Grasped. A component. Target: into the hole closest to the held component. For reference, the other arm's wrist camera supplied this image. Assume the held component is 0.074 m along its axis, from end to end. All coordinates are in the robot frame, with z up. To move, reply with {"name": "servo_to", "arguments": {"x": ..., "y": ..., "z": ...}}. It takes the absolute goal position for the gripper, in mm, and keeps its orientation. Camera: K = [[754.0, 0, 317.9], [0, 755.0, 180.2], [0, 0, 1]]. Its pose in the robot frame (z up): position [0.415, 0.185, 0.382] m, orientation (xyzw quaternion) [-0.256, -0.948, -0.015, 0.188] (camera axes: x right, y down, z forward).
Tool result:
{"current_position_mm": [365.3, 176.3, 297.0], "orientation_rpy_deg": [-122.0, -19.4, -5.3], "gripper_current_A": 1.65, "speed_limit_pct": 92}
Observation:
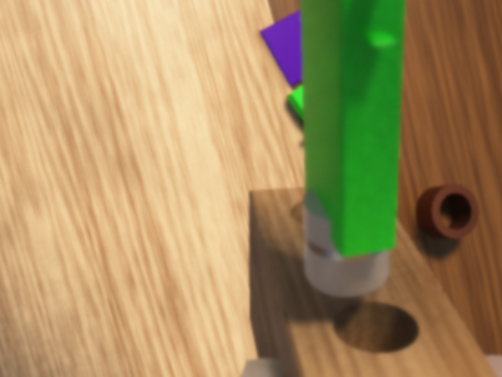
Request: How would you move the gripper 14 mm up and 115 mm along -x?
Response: {"name": "servo_to", "arguments": {"x": 250.3, "y": 176.3, "z": 311.0}}
